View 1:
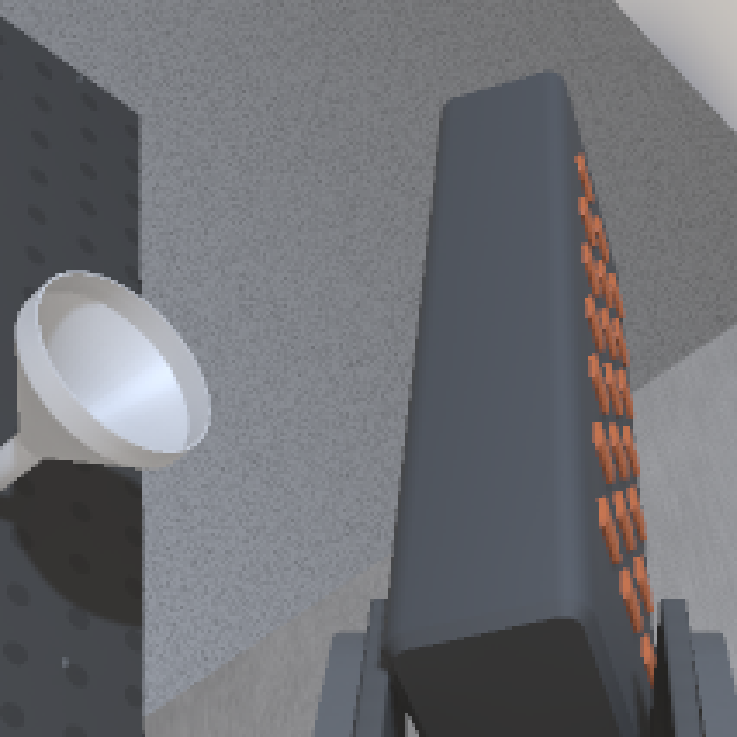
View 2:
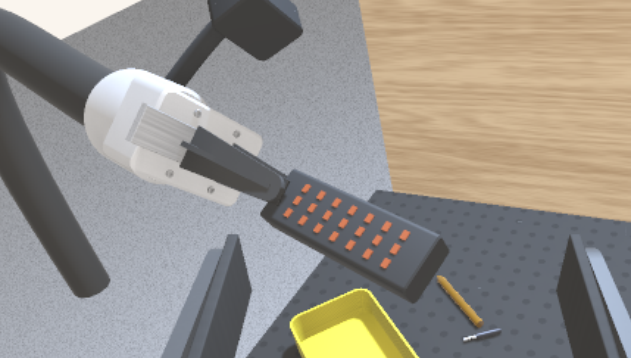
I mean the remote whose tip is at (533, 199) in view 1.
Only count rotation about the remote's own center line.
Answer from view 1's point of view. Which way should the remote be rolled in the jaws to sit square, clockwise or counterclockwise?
clockwise
